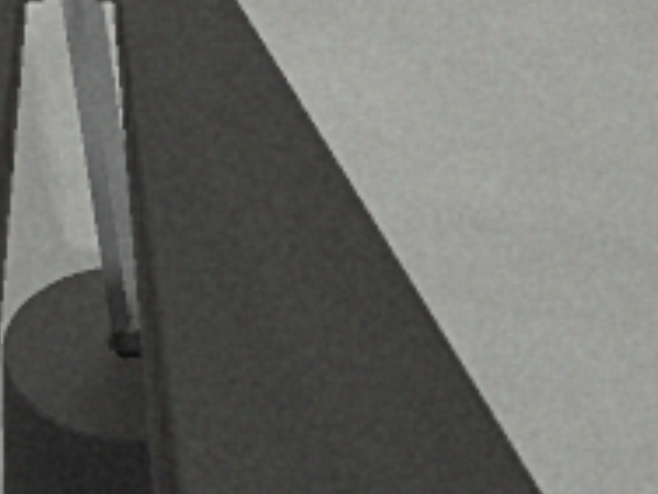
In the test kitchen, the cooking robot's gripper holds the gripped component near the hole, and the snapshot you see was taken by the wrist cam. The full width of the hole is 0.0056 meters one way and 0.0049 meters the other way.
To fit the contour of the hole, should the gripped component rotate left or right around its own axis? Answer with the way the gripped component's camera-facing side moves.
left

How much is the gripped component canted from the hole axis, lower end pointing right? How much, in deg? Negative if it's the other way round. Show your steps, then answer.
Lower end at (130, 320)
30 mm back along its center line: (94, 77)
If it were straight, that would be at (132, 76)
The difference has a component of 38.7 px left
At about 8.99 px/mm, that's 38.7 / 8.99 = 4.3 mm
Its back end leans asin(4.3 / 30) = 8° that way, so its lower end points right
Answer: 8
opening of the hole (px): (130, 341)
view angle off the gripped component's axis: 54 degrees
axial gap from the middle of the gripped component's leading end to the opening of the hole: 2.6 mm
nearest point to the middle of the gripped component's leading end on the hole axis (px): (130, 320)
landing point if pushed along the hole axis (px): (130, 341)
